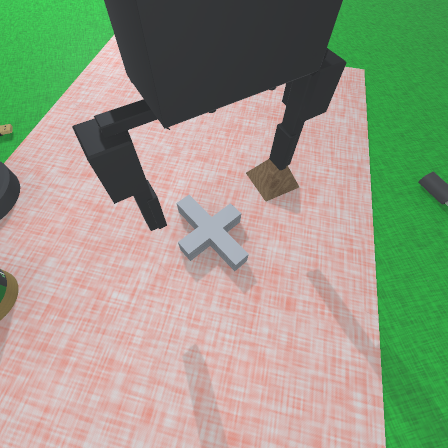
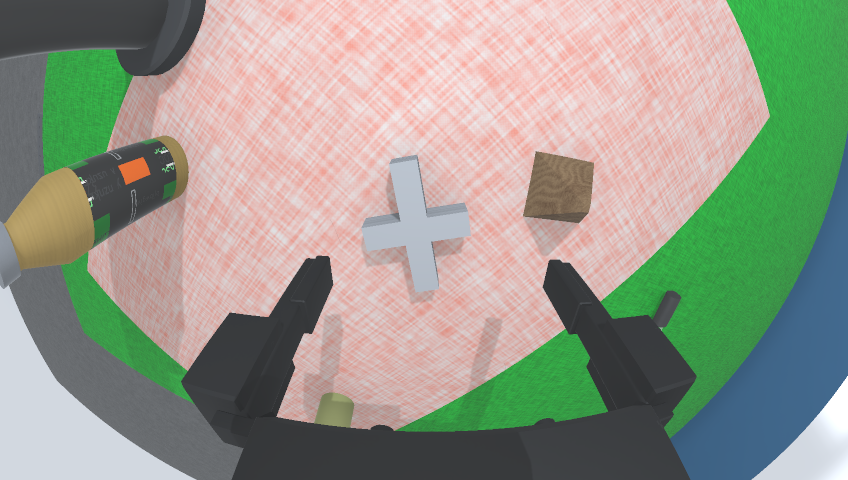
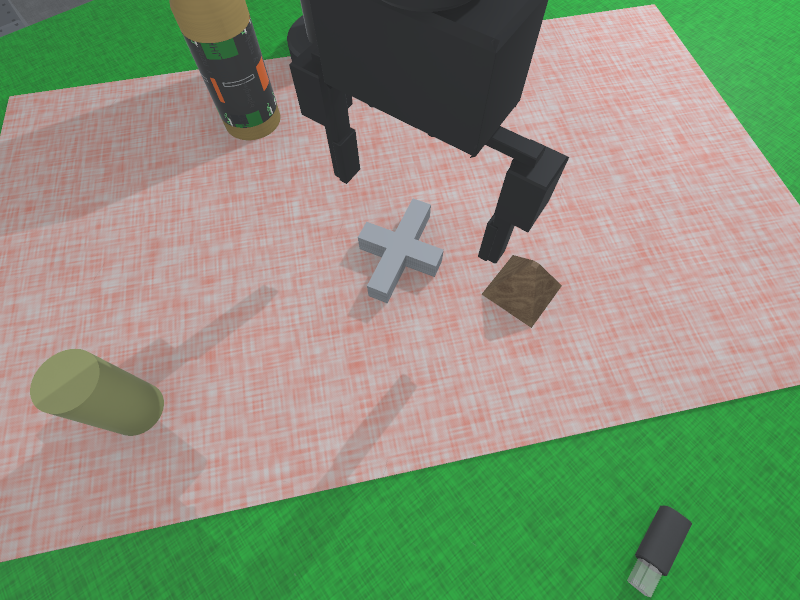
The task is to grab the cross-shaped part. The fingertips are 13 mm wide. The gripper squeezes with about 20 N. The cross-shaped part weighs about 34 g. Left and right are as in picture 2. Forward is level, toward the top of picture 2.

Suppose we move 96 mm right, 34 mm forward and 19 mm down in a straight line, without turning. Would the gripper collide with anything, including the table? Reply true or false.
false
